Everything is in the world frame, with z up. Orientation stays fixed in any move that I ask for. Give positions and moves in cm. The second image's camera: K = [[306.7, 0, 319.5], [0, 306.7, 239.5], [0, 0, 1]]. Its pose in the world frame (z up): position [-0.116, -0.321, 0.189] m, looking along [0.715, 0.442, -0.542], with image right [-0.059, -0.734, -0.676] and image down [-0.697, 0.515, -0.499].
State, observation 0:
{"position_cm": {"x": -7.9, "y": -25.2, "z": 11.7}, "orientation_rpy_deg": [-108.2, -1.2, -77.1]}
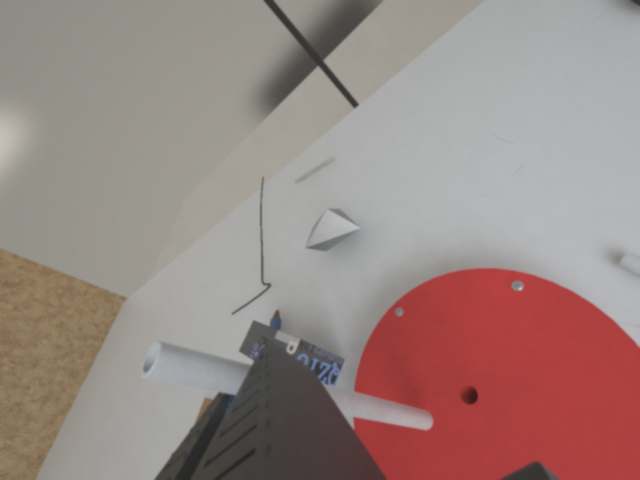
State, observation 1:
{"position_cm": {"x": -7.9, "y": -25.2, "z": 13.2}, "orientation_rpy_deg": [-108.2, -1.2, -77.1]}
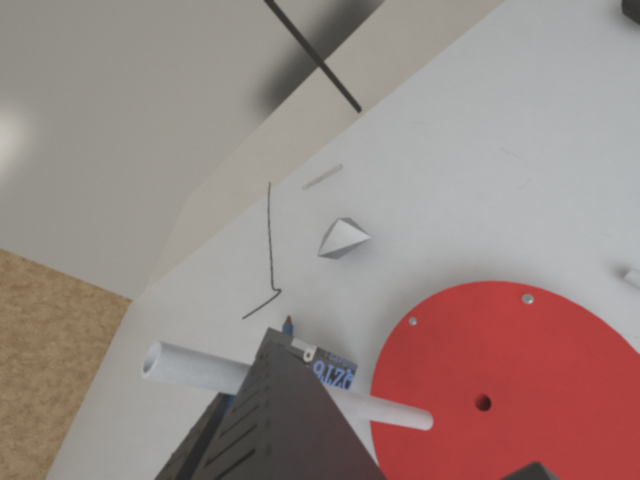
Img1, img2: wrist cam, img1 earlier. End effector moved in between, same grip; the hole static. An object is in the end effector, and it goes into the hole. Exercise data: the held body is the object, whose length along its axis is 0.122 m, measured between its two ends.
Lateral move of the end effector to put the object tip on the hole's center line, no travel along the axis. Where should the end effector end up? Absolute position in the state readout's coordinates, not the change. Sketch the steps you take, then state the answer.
Now at {"x": -7.9, "y": -25.2, "z": 13.2}
Move by {"x": 0.6, "y": -2.0, "z": 0.0}
x: -7.9 + 0.6 = -7.3
y: -25.2 - 2.0 = -27.2
z: 13.2 + 0.0 = 13.2
Answer: {"x": -7.3, "y": -27.2, "z": 13.2}

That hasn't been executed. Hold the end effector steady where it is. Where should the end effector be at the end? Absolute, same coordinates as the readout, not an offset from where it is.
{"x": -7.9, "y": -25.2, "z": 13.2}
